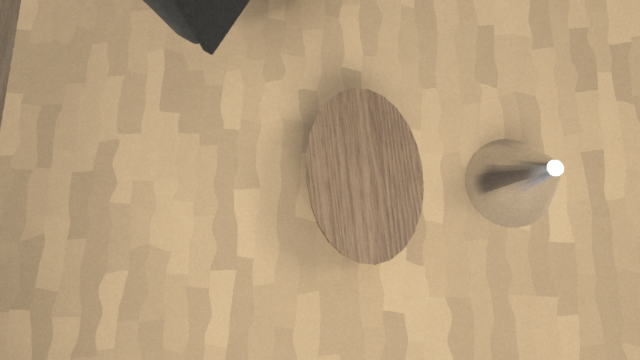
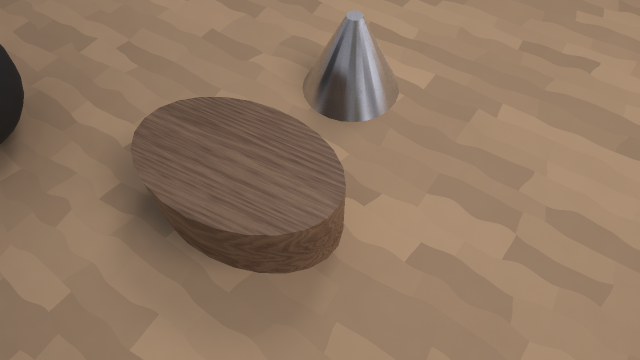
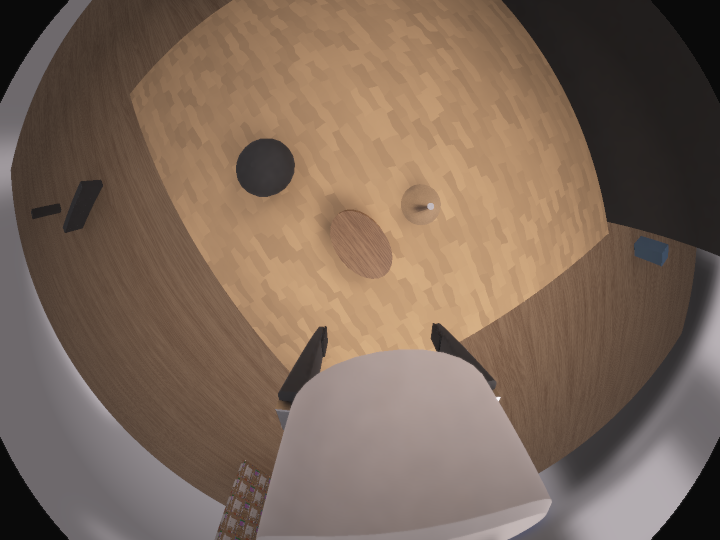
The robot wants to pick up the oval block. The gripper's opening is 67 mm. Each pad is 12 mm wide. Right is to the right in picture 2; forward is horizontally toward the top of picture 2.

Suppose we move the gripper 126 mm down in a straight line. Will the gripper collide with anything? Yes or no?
No
